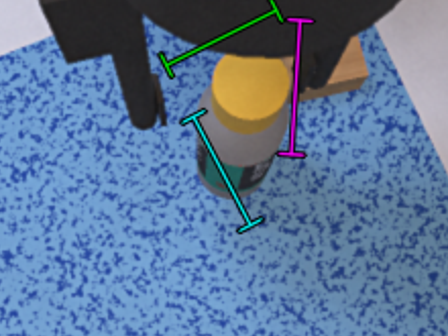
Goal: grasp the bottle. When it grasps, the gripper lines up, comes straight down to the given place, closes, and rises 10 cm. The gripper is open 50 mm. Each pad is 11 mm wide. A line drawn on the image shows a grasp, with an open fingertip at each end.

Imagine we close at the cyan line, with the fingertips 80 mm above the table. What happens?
A finger hits the bottle on the way in.
